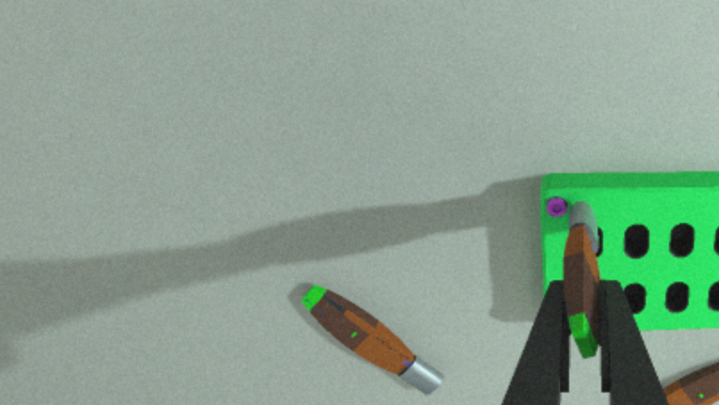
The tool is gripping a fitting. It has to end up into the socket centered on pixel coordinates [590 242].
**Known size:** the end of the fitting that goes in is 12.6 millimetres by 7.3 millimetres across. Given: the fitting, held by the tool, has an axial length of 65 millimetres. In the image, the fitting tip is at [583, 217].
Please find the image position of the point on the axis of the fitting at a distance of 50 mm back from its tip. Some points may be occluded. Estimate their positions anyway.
[583, 308]
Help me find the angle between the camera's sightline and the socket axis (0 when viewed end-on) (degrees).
31 degrees
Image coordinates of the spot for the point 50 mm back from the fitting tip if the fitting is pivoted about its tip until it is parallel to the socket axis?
[589, 308]
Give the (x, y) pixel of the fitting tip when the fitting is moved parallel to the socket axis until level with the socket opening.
[583, 211]
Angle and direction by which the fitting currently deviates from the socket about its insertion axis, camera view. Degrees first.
19° counterclockwise
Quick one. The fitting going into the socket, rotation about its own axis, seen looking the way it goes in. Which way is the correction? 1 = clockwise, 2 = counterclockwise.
1
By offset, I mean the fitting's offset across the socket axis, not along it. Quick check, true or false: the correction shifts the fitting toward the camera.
False
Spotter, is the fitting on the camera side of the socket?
Yes
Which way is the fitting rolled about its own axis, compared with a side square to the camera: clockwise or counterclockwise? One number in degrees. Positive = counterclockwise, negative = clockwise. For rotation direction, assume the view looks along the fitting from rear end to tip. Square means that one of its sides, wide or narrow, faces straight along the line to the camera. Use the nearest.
19
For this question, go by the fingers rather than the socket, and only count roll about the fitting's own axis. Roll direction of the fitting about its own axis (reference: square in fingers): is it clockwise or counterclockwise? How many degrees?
Counterclockwise, 19 degrees
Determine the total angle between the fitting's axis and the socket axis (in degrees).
2 degrees
